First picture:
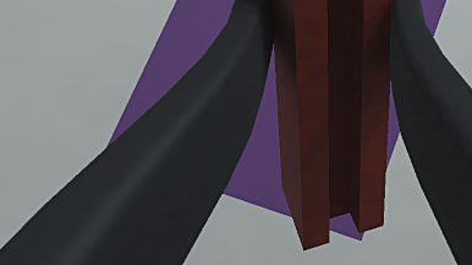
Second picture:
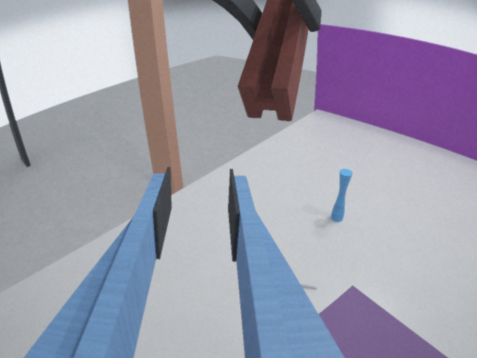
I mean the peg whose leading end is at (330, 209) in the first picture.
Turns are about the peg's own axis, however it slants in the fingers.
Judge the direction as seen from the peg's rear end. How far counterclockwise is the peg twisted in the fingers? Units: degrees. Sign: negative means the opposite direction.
20
